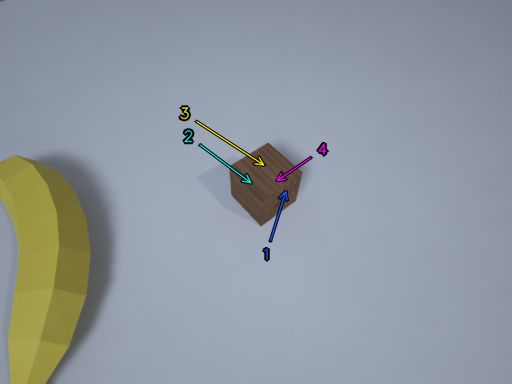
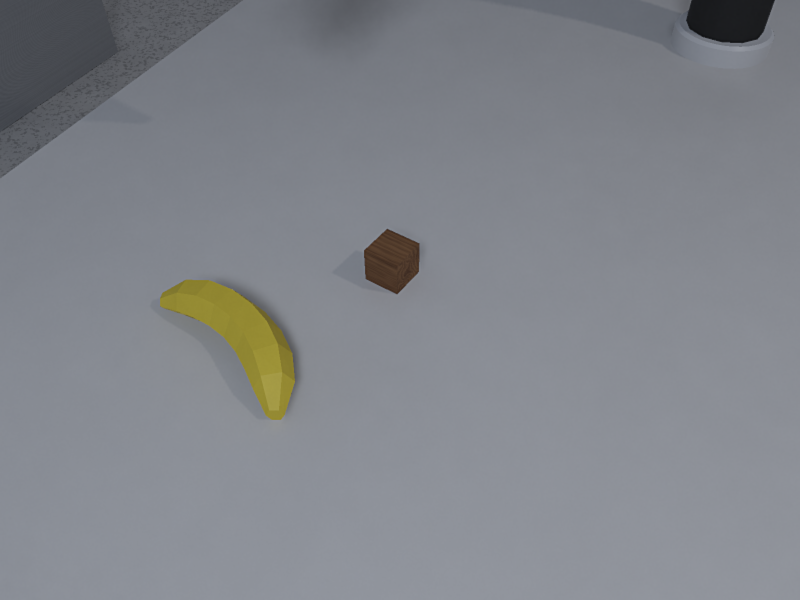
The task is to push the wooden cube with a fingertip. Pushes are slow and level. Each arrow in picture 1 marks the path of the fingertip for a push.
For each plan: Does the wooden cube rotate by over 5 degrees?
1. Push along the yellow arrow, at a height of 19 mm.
Yes.
